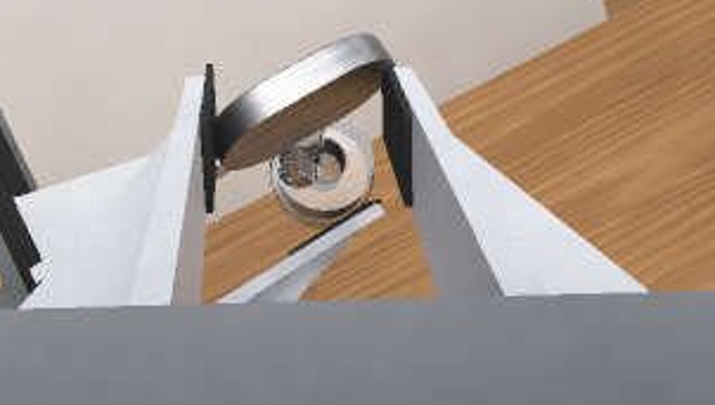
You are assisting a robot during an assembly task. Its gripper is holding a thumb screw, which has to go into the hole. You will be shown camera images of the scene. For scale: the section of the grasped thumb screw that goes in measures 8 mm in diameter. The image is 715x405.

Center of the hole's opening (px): x=323, y=159
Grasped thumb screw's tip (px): x=298, y=167
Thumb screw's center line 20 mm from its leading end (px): x=299, y=132
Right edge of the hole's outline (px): x=345, y=159
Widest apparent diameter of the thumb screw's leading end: 43 px
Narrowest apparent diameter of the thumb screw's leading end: 41 px
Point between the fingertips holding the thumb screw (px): x=298, y=100
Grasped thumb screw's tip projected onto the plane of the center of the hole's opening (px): x=297, y=188
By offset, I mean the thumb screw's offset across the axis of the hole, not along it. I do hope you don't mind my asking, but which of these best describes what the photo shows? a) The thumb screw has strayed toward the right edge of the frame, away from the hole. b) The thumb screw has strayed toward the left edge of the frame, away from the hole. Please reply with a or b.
b
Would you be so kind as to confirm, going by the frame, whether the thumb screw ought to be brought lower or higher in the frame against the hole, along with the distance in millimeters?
Higher, 6 mm
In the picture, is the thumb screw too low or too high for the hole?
It's too low in the picture.
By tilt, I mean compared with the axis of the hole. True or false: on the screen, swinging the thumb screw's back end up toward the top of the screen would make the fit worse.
True
